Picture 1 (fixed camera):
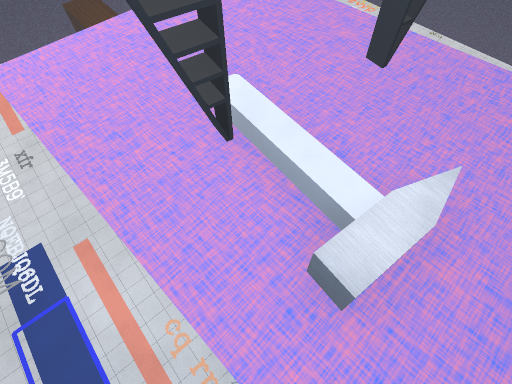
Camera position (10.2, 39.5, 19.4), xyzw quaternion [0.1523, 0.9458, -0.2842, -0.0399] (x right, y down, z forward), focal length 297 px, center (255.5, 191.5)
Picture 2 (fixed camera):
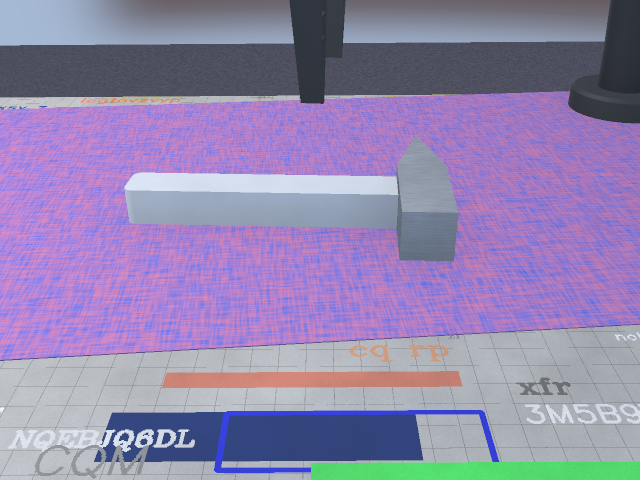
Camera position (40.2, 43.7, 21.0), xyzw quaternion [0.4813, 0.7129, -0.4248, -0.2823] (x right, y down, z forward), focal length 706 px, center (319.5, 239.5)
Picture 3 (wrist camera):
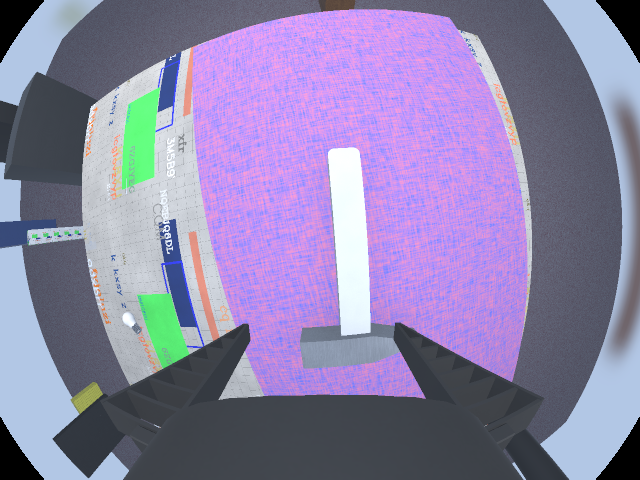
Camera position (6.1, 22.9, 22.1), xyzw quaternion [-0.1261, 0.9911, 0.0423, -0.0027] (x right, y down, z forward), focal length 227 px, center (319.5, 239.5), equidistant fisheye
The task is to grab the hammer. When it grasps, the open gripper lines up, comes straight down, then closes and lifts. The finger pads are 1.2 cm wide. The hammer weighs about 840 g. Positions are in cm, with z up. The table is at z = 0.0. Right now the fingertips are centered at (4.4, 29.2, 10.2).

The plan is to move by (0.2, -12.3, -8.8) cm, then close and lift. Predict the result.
It swings in the fingers, since they grip too far from its center of mass.

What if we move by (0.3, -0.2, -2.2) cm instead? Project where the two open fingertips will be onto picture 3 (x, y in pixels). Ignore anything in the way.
(255, 314) and (382, 313)

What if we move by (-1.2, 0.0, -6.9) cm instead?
(285, 299) and (383, 297)

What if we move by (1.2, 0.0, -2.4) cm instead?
(243, 311) and (368, 312)

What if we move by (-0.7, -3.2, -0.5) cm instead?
(272, 284) and (418, 281)

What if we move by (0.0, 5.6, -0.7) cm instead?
(243, 388) and (362, 391)

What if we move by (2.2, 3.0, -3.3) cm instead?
(229, 335) and (340, 340)

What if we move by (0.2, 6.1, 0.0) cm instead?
(238, 397) and (359, 402)

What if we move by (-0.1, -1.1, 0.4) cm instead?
(251, 318) and (403, 316)
